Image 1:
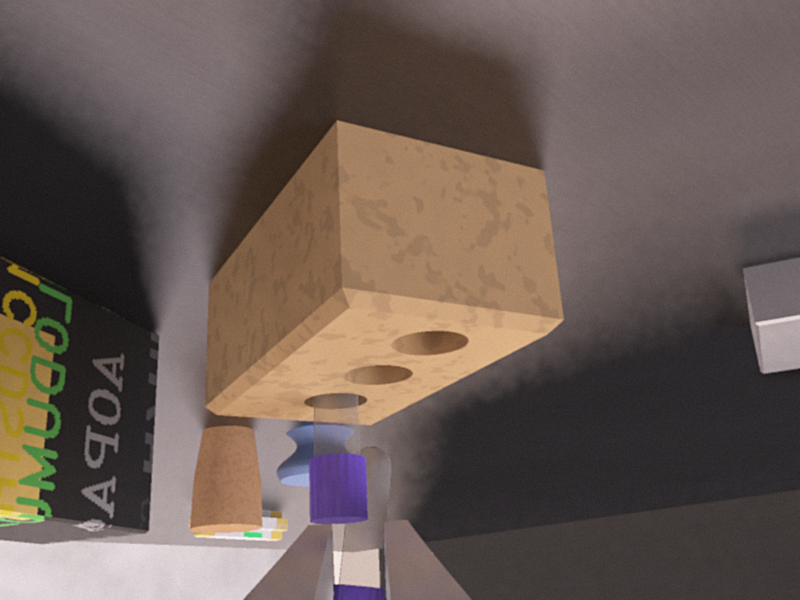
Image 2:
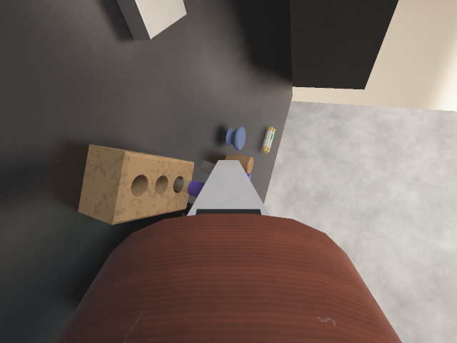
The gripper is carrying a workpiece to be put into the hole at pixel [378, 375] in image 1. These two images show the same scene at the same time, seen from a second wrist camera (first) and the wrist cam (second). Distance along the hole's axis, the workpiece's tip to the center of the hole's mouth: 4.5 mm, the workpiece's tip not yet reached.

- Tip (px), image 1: (373, 447)
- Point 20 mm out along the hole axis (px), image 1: (383, 493)
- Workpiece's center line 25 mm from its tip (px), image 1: (360, 570)
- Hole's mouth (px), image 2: (161, 185)
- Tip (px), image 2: (200, 164)
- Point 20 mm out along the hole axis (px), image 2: (189, 192)
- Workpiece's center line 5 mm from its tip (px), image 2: (206, 166)
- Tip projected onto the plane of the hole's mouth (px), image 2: (195, 163)
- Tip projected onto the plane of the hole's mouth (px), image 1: (372, 426)

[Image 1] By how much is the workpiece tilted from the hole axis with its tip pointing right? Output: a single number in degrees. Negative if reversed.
8.2

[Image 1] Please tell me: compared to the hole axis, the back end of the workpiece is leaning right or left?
Left

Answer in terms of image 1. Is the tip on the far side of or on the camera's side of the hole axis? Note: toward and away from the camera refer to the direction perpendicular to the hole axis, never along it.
Far side

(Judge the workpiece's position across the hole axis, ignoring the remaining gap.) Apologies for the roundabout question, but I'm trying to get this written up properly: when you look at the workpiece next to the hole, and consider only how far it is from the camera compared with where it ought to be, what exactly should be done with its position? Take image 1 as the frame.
Move it closer to the camera

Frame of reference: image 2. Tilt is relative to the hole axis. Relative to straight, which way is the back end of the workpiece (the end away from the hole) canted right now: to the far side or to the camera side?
Far side
